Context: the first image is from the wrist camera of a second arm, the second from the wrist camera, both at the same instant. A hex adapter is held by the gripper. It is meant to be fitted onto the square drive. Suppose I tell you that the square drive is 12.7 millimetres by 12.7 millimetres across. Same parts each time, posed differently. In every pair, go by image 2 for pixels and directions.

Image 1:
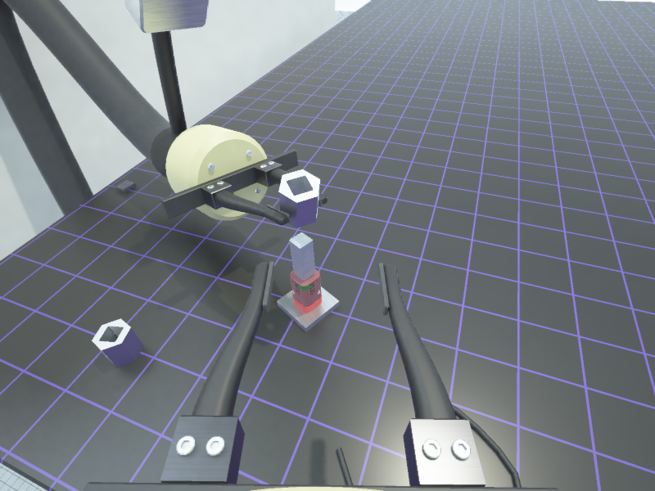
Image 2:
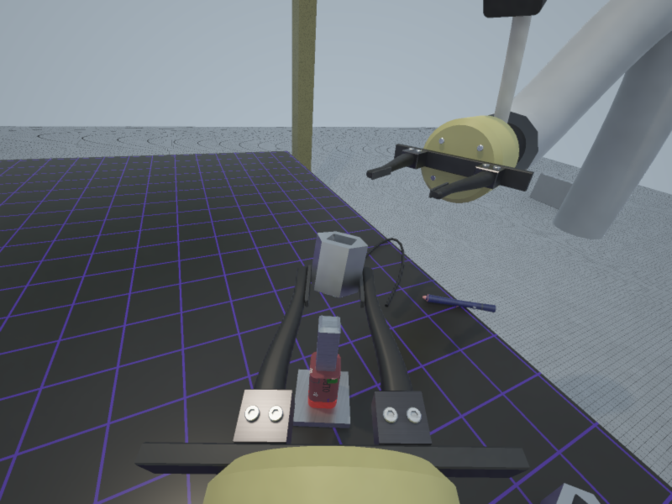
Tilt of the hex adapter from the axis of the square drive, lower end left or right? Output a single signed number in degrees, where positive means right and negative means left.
-4
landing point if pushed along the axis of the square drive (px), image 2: (330,318)

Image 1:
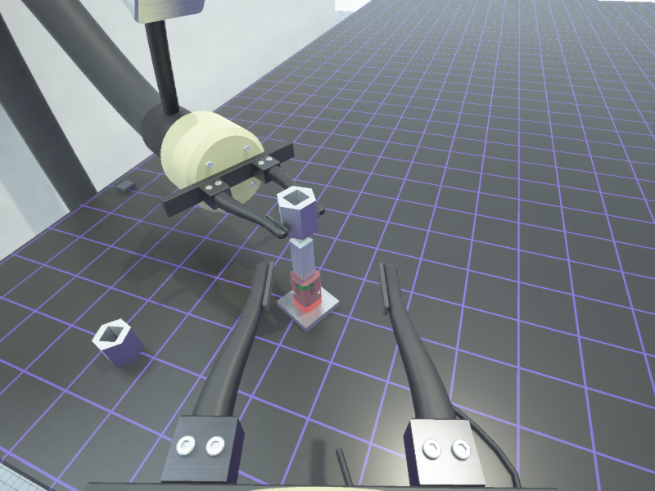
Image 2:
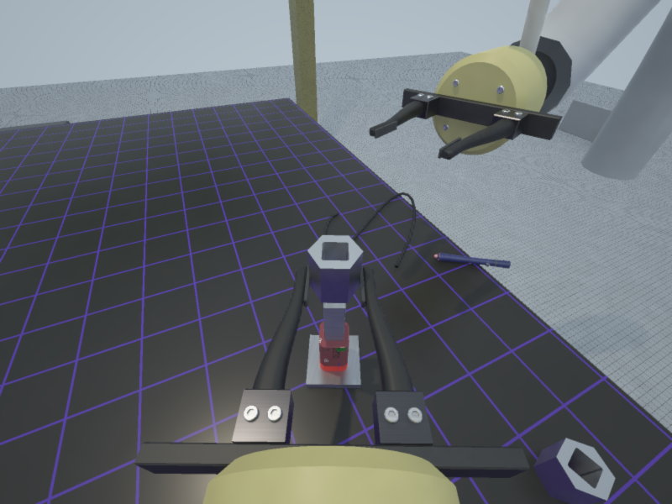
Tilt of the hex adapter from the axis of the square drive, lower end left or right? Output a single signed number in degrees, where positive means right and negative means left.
0
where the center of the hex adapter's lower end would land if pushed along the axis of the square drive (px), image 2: (334,297)
